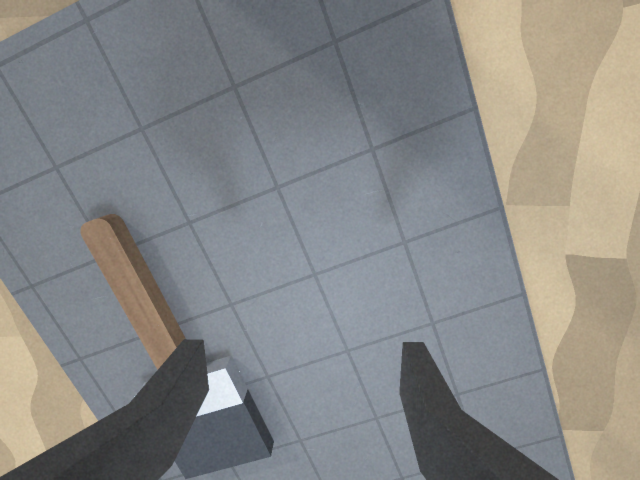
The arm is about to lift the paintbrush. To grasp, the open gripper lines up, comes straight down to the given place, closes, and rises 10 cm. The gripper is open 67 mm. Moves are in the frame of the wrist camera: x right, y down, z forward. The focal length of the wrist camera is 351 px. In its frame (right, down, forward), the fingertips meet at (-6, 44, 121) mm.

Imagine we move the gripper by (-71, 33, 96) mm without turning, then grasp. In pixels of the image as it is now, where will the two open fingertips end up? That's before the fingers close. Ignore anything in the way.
(141, 363) and (248, 364)

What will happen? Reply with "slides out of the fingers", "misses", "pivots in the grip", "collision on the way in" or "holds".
holds

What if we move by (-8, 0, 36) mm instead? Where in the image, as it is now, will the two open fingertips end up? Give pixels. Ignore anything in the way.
(214, 336) and (363, 338)

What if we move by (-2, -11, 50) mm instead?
(235, 305) and (373, 307)

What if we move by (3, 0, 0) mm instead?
(215, 365) and (410, 368)

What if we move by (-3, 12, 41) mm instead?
(227, 359) and (373, 361)

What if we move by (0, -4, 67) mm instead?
(246, 314) and (371, 315)

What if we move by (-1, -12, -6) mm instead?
(197, 336) and (402, 339)

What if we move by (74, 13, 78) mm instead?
(381, 339) and (501, 340)
